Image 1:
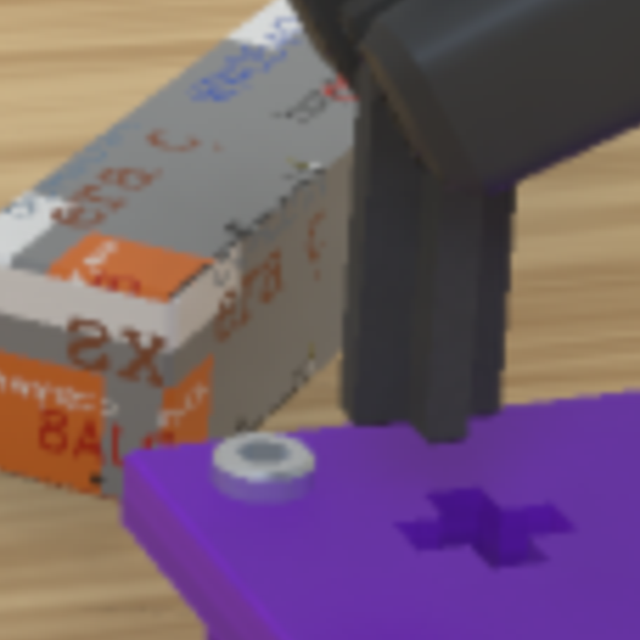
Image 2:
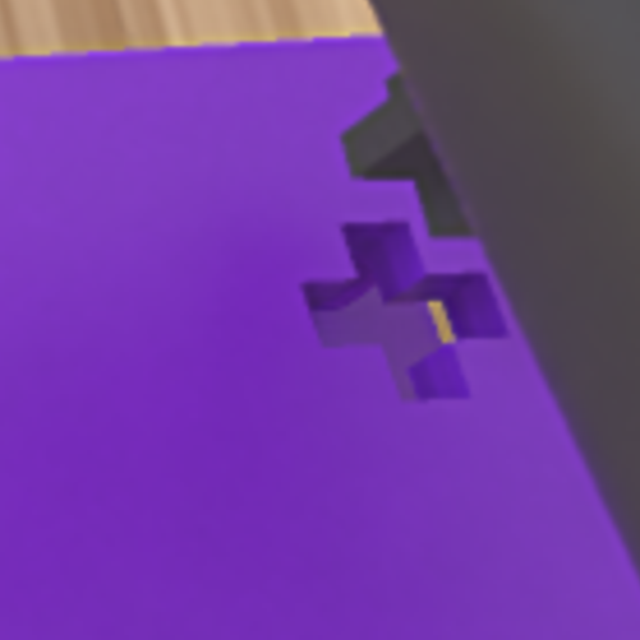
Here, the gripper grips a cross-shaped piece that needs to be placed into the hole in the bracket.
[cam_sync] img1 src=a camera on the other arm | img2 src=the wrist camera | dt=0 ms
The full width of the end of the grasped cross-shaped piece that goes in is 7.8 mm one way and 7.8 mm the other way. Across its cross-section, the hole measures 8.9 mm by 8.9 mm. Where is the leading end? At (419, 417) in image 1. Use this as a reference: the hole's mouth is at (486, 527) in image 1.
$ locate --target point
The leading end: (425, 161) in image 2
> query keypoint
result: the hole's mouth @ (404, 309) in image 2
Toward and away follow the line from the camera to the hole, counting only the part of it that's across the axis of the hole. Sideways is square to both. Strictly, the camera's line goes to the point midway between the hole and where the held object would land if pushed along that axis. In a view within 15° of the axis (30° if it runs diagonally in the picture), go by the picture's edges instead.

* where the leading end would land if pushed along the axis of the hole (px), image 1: (409, 546)
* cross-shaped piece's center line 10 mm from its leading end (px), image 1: (431, 229)
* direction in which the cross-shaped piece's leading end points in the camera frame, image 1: [-0.07, 0.92, 0.38]
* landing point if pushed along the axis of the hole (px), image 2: (351, 219)
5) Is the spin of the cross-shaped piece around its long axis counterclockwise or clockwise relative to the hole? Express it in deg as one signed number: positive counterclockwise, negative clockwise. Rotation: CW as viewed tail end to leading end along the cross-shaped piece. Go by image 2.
-4
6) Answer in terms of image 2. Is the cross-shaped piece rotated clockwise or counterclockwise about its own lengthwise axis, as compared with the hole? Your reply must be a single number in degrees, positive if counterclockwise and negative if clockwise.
-4
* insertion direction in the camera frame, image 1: [-0.08, 0.90, 0.42]
